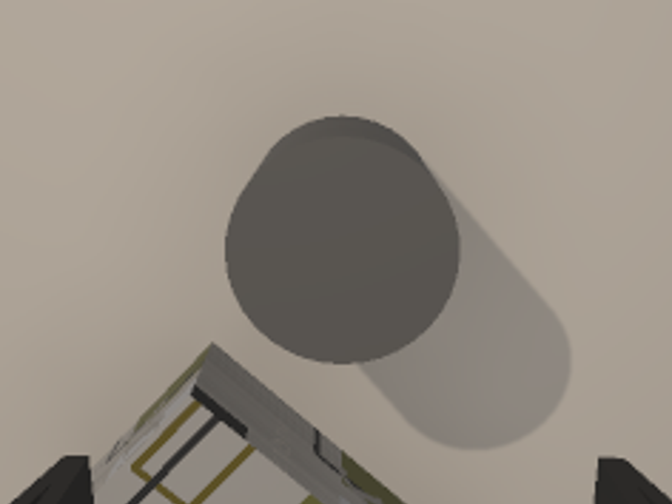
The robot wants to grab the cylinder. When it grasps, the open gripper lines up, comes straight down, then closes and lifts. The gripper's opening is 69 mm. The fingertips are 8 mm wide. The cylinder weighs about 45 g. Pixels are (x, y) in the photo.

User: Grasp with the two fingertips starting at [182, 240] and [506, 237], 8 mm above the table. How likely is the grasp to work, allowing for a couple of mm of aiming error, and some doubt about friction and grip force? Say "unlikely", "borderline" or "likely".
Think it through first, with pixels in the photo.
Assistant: Way in: clear.
The fingers overlap it by 29 mm from their tips.
Width at the pads: 41 mm
Once gripped, the pads press on it head-on.
Weight: about 45 g
Center of mass: [342, 231], 4 mm horizontally from the middle of where it's gripped
The pads can hold that.
Answer: likely
